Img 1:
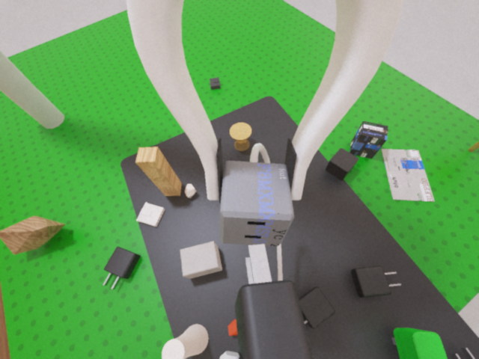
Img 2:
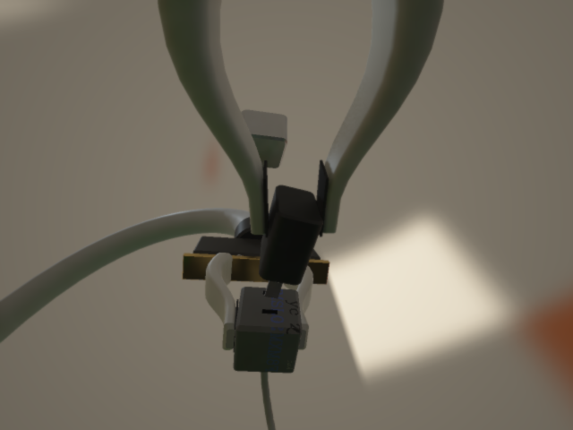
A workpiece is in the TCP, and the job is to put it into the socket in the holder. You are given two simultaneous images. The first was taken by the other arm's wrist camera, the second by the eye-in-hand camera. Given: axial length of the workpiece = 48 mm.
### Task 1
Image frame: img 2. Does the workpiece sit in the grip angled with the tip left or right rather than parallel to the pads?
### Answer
left
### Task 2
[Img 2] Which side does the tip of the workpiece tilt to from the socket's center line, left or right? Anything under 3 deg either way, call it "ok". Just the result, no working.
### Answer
left
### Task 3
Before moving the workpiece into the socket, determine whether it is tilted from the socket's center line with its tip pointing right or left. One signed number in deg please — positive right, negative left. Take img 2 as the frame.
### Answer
-8
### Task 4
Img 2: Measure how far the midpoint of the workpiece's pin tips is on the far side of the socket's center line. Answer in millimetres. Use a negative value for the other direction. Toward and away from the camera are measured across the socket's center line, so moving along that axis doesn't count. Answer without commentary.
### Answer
0.0
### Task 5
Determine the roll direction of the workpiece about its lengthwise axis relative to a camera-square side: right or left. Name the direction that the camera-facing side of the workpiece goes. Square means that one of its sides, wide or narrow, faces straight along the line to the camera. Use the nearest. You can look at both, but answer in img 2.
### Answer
right
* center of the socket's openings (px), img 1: [254, 230]
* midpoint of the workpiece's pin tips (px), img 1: [254, 251]
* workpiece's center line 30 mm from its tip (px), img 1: [268, 338]
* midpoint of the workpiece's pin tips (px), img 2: [271, 287]
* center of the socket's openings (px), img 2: [270, 302]
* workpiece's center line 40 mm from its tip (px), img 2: [293, 217]
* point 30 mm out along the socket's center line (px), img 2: [276, 252]
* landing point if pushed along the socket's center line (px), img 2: [269, 301]
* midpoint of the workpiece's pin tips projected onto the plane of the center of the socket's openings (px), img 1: [253, 230]
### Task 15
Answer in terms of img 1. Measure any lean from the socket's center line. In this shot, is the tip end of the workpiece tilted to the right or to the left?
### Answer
It's tilted to the left.
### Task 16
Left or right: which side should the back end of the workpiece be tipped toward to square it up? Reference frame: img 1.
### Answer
Left
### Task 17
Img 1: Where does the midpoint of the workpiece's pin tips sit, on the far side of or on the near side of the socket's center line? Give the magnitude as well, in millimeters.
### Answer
0.0 mm
